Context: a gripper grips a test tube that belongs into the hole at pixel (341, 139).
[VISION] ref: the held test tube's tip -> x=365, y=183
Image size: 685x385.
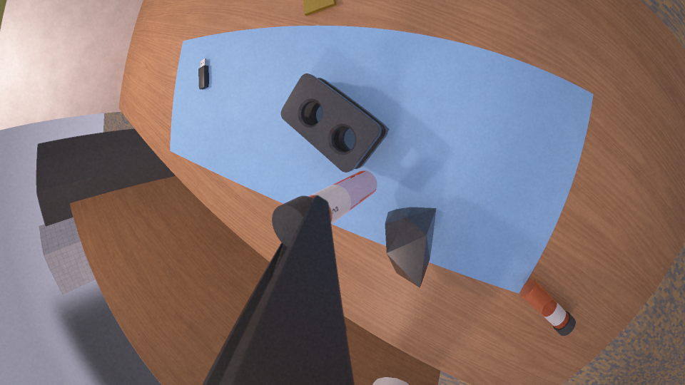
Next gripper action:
Swing the test tube's tail end 2° up in the image and 6° toward the camera, pivoting on its tip. Move the test tube 37.3 mm up in the image and 13.1 mm away from the camera. Then guide it straight in.
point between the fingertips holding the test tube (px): x=305, y=218
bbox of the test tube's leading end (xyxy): [355, 171, 376, 194]
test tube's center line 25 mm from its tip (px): x=350, y=192
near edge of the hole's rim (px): x=353, y=135
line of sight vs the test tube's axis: 28°
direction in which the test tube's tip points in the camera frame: [0.49, -0.28, 0.83]
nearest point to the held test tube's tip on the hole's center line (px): x=337, y=139
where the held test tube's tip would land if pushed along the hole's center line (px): x=369, y=180
